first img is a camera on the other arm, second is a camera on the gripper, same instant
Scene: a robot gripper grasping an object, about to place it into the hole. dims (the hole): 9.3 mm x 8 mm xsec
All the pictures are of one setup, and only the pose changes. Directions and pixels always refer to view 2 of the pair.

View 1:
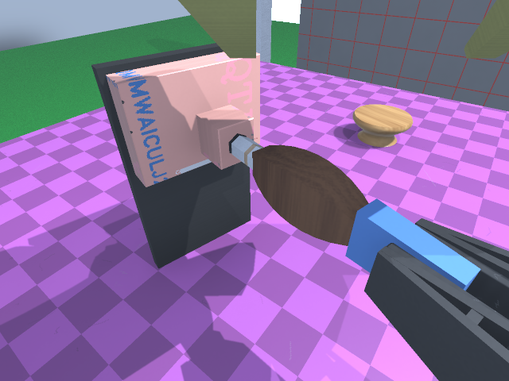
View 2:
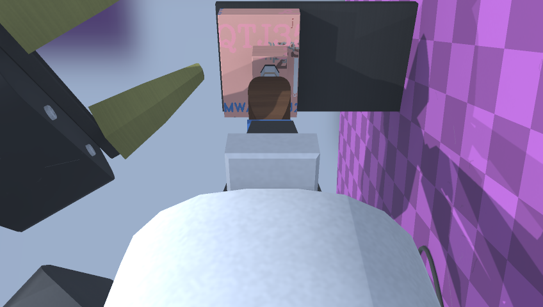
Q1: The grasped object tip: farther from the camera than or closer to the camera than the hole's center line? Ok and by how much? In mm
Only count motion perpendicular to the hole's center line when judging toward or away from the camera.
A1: 0.0 mm
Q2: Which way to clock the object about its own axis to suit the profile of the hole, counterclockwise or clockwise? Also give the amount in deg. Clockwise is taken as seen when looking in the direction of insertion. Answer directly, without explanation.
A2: 0 degrees
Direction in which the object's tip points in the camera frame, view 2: [0.00, -0.54, 0.84]

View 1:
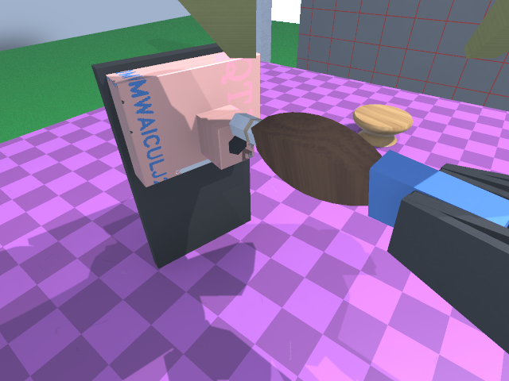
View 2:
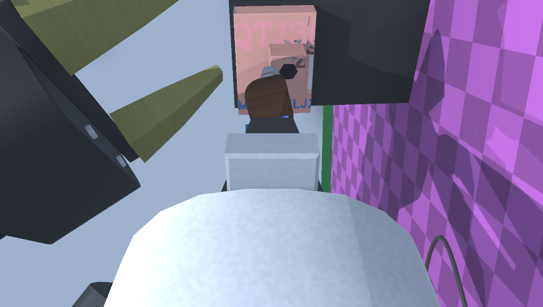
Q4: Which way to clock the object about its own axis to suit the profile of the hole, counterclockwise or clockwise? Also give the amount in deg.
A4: Clockwise, 14 degrees
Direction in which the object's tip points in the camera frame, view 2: [0.00, -0.54, 0.84]

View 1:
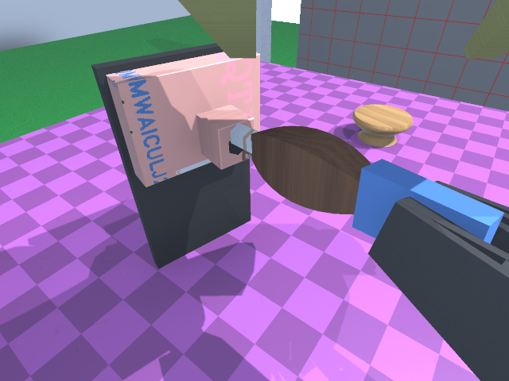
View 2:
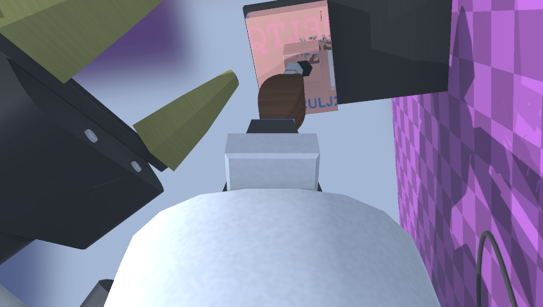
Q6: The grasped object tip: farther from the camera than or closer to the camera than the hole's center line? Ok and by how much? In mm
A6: Farther, 0.5 mm
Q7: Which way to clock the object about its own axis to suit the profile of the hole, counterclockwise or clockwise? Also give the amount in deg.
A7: Counterclockwise, 4 degrees
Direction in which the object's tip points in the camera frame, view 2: [0.18, -0.56, 0.81]

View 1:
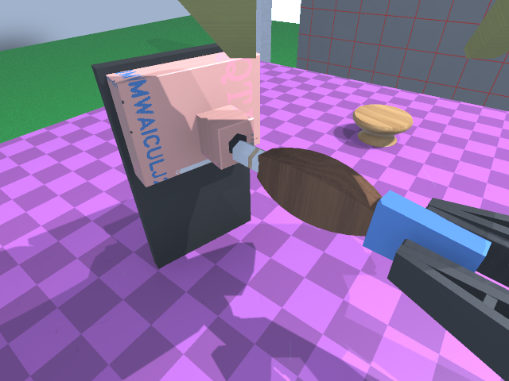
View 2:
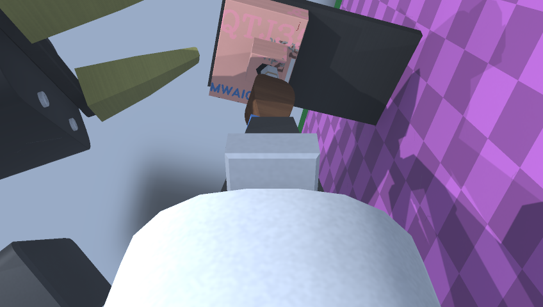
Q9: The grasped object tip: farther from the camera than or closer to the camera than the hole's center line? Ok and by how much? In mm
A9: Farther, 0.2 mm
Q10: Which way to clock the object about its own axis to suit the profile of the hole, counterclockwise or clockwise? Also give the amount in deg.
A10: Counterclockwise, 4 degrees
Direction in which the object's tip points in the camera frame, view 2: [0.00, -0.54, 0.84]

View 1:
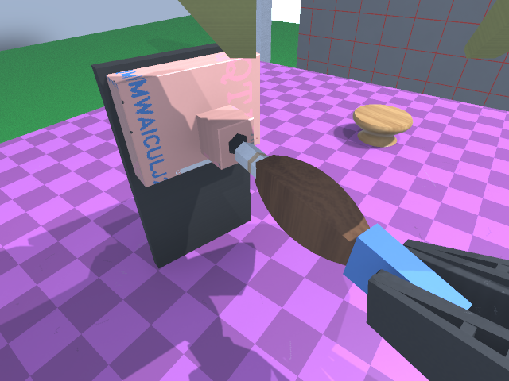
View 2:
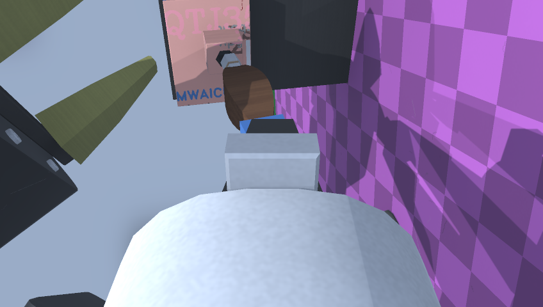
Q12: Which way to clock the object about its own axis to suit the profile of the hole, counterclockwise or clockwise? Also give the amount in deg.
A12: Clockwise, 1 degree
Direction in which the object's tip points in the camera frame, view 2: [-0.29, -0.60, 0.74]

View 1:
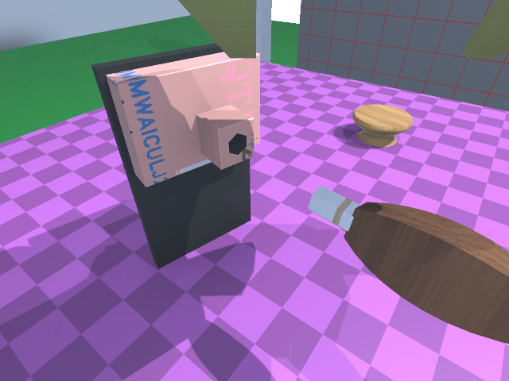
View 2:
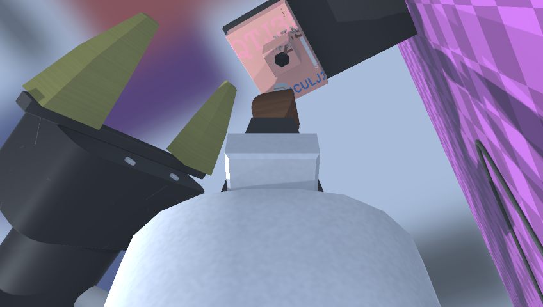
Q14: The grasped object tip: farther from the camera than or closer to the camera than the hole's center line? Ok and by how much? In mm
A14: Farther, 0.1 mm
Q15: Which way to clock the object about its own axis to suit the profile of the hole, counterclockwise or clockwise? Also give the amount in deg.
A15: Counterclockwise, 17 degrees
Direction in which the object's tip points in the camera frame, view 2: [0.09, -0.43, 0.90]
